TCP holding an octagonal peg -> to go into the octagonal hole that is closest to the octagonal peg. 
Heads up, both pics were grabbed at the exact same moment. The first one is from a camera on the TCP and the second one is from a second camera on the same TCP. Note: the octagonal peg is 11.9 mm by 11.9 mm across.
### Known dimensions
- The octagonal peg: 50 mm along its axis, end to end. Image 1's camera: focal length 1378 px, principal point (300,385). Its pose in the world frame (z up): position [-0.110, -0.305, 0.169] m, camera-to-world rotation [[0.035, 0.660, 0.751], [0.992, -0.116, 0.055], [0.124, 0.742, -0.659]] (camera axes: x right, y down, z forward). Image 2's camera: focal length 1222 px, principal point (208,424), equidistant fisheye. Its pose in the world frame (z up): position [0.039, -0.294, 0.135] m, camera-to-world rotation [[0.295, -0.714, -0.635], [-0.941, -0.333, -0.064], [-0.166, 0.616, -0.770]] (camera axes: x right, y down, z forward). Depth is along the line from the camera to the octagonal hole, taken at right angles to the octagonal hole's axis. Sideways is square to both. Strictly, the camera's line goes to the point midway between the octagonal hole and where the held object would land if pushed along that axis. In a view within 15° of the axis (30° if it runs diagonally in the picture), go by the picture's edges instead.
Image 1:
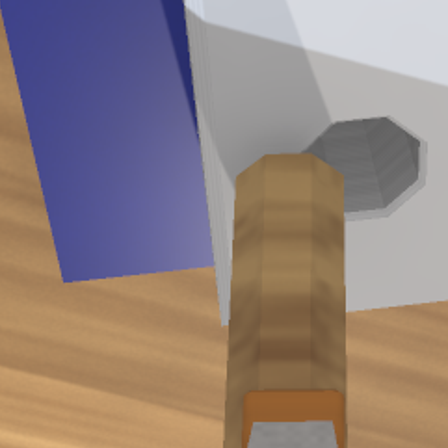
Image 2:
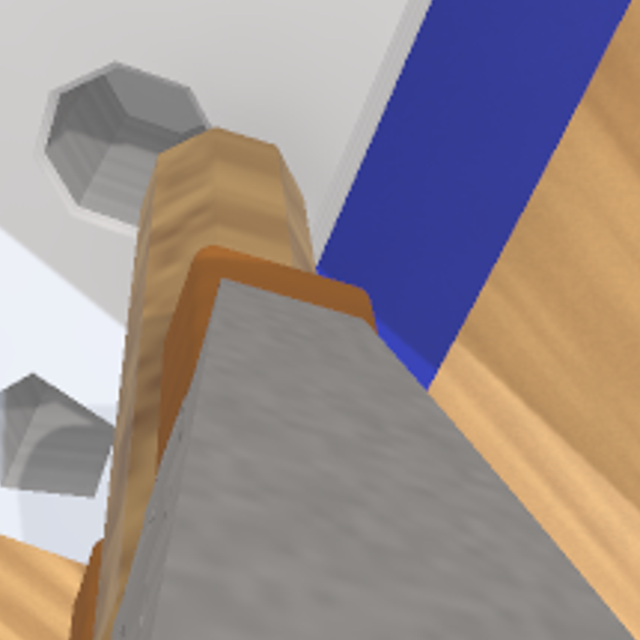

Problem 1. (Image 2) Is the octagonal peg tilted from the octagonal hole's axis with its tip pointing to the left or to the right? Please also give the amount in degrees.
Left, 7°
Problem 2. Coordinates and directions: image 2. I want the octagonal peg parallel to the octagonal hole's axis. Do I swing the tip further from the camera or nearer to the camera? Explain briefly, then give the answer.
Tip at (221,203)
10 mm back along its center line: (223,260)
If it were straight, that would be at (200,268)
The difference has a component of 15.4 px nearer to the camera
At about 11.82 px/mm, that's 15.4 / 11.82 = 1.3 mm
Its rear end leans asin(1.3 / 10) = 7° that way, so its tip points further from the camera
=> Nearer
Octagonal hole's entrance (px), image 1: (362,170)
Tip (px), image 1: (290,191)
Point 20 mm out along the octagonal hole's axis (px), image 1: (391,294)
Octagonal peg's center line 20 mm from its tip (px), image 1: (288,335)
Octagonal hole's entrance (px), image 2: (127,154)
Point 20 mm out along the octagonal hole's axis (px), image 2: (61,285)
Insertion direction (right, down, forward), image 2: [0.17, -0.62, 0.77]
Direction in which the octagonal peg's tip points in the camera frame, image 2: [0.00, -0.56, 0.83]
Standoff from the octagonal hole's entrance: 2.2 mm
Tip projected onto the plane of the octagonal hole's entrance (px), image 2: (226,190)
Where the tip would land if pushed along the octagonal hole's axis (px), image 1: (288,178)
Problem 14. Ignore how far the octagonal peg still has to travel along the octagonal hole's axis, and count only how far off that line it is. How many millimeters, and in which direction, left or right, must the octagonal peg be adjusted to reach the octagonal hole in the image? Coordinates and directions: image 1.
8.4 mm, right
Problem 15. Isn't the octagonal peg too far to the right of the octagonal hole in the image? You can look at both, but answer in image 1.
No
